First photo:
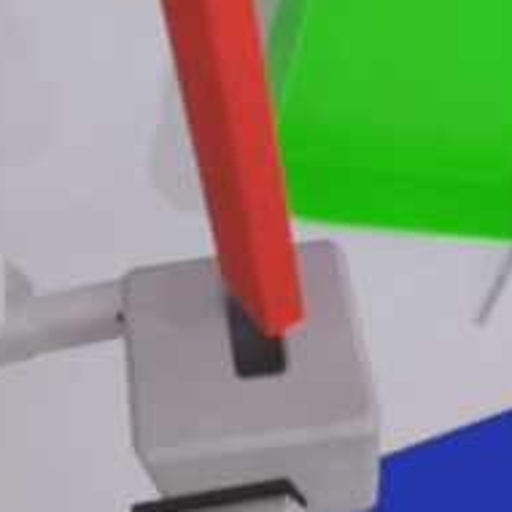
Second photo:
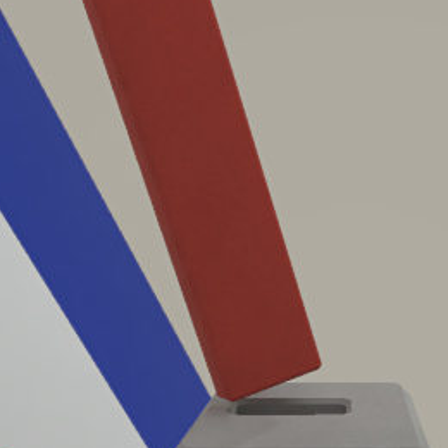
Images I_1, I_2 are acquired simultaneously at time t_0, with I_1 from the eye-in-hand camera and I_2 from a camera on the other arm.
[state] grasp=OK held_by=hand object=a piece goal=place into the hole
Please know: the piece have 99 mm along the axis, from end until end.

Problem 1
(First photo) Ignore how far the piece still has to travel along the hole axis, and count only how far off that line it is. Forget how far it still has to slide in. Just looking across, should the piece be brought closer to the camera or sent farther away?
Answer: closer
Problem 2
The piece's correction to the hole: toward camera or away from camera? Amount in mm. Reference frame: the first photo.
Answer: Toward camera, 3 mm.
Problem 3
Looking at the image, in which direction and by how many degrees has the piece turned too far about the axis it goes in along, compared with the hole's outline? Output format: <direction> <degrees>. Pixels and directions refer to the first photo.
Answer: counterclockwise 25
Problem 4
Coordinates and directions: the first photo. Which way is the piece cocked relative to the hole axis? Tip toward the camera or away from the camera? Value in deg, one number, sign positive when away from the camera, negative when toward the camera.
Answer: -16
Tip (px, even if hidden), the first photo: [262, 297]
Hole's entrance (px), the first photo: [253, 324]
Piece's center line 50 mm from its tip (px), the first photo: [224, 100]
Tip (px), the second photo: [270, 383]
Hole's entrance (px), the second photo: [290, 405]
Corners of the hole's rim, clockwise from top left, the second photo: [238, 399], [346, 399], [346, 413], [230, 413]
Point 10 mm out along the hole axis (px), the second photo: [289, 347]
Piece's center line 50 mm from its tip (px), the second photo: [174, 84]
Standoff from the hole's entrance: 3 mm
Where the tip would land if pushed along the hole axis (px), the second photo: [271, 402]
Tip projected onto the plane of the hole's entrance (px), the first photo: [263, 304]
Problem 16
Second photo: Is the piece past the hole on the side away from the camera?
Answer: Yes
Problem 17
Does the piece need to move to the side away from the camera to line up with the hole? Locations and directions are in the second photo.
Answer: No
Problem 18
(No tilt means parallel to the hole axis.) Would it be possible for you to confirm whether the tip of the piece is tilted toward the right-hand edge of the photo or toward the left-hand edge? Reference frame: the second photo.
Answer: It is tilted toward the right-hand edge.
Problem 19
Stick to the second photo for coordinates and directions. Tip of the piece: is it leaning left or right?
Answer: Right.
